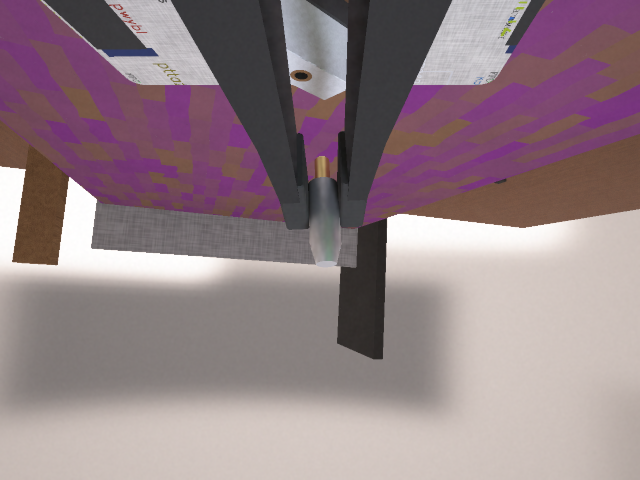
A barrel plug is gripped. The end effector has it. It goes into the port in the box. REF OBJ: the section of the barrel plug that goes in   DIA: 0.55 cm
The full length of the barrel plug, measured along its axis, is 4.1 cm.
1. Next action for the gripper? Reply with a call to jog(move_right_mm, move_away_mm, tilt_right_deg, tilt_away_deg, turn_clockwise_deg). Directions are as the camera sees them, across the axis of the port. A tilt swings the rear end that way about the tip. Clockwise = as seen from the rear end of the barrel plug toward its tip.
jog(-10.0, 15.5, -4, 15, 0)
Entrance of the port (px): [301, 75]
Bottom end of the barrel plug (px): [321, 158]
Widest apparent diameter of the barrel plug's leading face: 10 px
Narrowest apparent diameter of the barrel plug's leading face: 6 px
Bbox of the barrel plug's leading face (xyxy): [316, 155, 326, 161]
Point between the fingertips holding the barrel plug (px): [323, 204]
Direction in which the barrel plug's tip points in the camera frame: [-0.04, -0.93, 0.37]
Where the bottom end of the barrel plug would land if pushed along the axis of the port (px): [327, 56]
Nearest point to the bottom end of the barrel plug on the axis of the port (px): [295, 169]
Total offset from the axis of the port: 18.5 mm
